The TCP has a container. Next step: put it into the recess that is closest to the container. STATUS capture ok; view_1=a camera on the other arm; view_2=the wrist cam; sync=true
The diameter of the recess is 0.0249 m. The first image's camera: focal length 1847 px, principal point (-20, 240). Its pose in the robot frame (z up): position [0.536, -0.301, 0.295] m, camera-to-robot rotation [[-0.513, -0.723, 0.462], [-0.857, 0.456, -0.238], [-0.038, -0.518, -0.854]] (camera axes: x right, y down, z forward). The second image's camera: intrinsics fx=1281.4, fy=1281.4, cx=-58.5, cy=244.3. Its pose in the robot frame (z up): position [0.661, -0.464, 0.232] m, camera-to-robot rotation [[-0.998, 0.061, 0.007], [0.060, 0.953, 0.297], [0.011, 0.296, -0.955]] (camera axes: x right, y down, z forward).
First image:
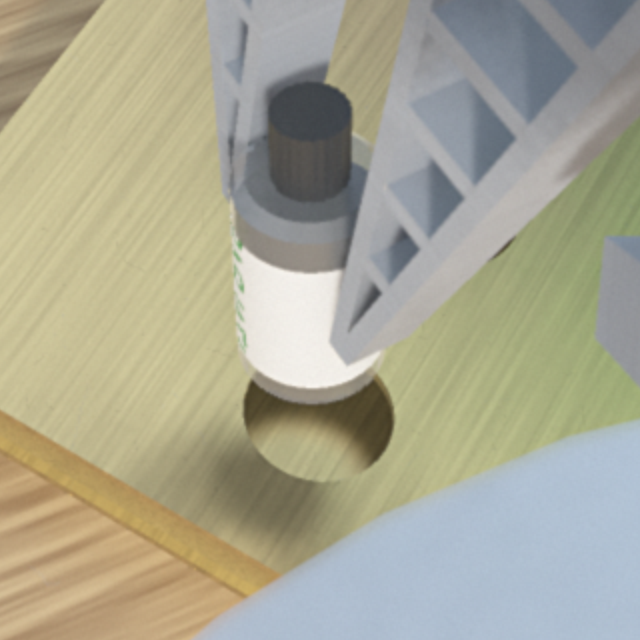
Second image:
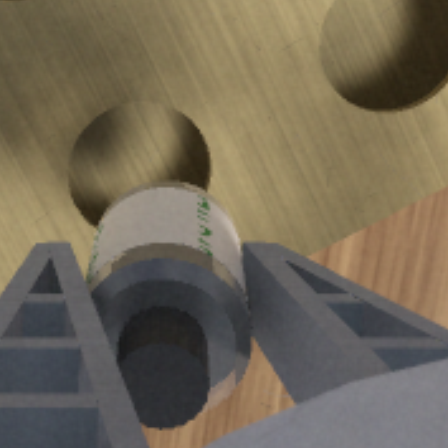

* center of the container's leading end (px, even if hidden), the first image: (311, 351)
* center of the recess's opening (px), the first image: (318, 412)
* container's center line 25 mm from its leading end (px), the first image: (310, 246)
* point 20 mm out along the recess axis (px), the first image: (333, 355)
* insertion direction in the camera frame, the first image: [0.04, 0.52, 0.85]
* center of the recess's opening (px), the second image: (139, 172)
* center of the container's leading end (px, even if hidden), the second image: (166, 245)
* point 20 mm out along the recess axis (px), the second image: (159, 203)
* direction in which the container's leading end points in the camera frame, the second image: [0.17, -0.31, 0.94]
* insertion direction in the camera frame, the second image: [-0.01, -0.30, 0.96]
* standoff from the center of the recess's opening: 2.6 cm
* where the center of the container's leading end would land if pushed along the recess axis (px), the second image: (139, 200)
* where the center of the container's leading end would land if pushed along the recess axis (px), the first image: (292, 426)
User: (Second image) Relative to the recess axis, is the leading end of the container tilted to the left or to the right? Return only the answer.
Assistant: right
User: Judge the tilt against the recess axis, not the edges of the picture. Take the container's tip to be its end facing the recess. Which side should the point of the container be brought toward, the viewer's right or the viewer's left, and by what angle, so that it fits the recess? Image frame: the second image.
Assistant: The viewer's left, 11°
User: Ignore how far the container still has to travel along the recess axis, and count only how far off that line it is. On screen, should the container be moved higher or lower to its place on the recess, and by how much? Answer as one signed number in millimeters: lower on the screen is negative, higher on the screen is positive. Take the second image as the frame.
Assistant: +5 mm
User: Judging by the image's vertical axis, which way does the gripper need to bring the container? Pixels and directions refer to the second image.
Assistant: Up
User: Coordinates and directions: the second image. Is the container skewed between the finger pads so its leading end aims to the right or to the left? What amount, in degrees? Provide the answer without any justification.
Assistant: 10° right
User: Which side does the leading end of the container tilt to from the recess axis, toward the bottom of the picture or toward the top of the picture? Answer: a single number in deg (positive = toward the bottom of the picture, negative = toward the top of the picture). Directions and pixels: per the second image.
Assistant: -1
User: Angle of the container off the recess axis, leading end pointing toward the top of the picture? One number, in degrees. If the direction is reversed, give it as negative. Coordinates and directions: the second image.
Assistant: +1
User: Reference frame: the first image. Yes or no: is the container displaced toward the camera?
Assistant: Yes
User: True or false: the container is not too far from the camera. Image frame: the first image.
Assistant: True
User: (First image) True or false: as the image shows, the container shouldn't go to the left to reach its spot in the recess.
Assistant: True
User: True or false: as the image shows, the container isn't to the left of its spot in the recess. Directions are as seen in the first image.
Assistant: False
